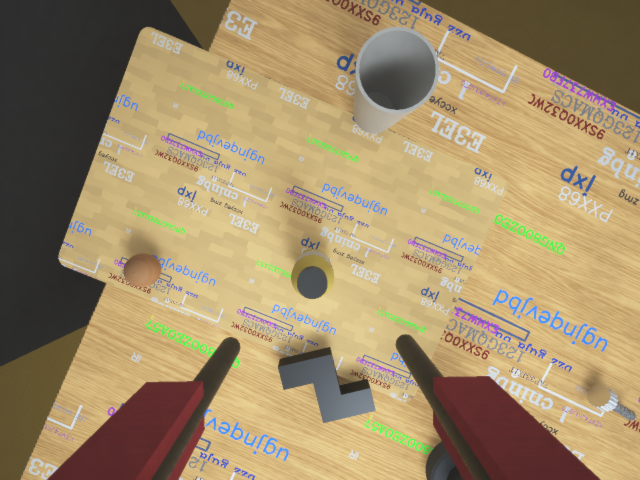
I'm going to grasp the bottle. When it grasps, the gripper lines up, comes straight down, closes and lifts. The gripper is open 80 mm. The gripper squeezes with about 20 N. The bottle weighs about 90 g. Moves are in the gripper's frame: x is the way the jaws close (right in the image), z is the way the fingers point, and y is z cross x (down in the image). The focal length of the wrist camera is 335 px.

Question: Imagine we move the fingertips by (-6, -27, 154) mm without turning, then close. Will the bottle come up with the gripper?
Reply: No

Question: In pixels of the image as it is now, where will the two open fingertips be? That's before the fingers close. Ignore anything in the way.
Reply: (269, 257) and (352, 256)

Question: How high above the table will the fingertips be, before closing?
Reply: 79 mm

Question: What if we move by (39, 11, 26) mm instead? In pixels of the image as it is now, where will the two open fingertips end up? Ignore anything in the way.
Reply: (317, 346) and (451, 344)

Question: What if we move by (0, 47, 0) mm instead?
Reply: (243, 432) and (395, 430)

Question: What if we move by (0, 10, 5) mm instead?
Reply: (243, 361) and (393, 359)

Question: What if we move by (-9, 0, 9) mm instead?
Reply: (227, 340) and (374, 337)

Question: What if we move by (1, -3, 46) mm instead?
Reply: (257, 314) and (379, 312)

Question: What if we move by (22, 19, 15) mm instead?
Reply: (286, 368) and (427, 366)

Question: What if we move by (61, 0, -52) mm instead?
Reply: (377, 400) and (597, 396)

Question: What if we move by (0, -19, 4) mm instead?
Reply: (241, 308) and (393, 306)
